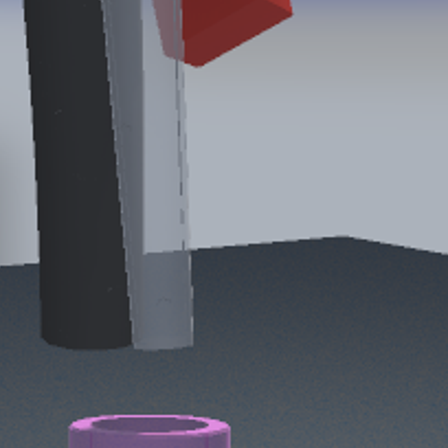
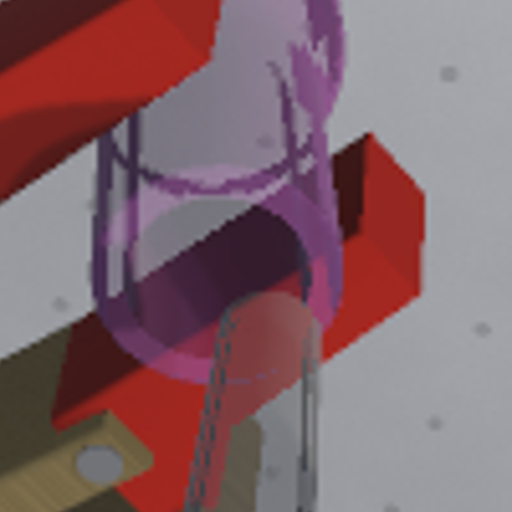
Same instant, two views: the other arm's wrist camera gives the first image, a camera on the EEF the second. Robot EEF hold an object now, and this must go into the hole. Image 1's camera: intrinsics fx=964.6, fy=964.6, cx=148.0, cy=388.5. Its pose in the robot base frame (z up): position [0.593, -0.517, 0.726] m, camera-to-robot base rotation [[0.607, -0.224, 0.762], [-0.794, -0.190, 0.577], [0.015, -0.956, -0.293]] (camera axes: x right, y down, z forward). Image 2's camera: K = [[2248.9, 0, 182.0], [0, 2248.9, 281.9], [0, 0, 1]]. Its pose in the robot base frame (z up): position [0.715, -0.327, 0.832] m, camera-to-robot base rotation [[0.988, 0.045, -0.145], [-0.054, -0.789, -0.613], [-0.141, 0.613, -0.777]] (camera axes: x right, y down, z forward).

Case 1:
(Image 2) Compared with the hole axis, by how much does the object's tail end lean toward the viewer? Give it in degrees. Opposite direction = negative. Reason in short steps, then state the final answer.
Tip at (269, 334)
20 mm back along its center line: (254, 476)
If it were straight, that would be at (280, 479)
The difference has a component of 4.3 px toward the viewer
At about 11.26 px/mm, that's 4.3 / 11.26 = 0.4 mm
Its tail end leans asin(0.4 / 20) = 1° that way, so its tip points away from the viewer
Final answer: +1
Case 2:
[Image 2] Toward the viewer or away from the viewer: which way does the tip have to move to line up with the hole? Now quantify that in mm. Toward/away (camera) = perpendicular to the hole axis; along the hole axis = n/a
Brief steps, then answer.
Image 2: tip at (269, 334), hole at (217, 280)
Image 1: tip at (163, 345), hole at (149, 424)
Let g be the gap along the axis, d the offset away from image 2's camera, and s the offset to the right in image 2
s ≈ 4.0 mm
In image 2 it looks 4.6 mm out along the axis: 0.51 g + 0.86 d - 0.02 s = 4.6
In image 1 it looks 10.7 mm out along the axis: 0.99 g - 0.08 d + 0.11 s = 10.7
Solving: g = 10.3 mm, d = -0.7 mm
Final answer: 0.7 mm away
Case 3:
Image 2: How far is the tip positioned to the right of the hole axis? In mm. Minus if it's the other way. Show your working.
Tip at (269, 334), hole at (217, 280)
Gap along the axis ≈ 10.3 mm
Pushed straight in, it lands at (264, 270)
Its miss has a component of 47.7 px to the right
Scale that way ≈ 11.86 px/mm
Offset = 47.7 / 11.86 = 4.0 mm
Final answer: +4.0
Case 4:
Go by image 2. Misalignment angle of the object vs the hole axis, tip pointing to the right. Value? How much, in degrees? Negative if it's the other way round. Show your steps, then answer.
Tip at (269, 334)
20 mm back along its center line: (254, 476)
If it were straight, that would be at (280, 479)
The difference has a component of 26.5 px to the left
At about 13.78 px/mm, that's 26.5 / 13.78 = 1.9 mm
Its tail end leans asin(1.9 / 20) = 5° that way, so its tip points to the right
Final answer: +5
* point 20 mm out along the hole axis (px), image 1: (150, 273)
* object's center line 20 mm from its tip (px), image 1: (154, 196)
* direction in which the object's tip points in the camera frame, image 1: [0.07, 0.98, 0.16]
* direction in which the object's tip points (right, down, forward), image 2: [0.09, -0.49, 0.87]
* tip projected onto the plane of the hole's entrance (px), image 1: (163, 420)
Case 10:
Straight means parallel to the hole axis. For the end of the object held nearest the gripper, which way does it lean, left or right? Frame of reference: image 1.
left
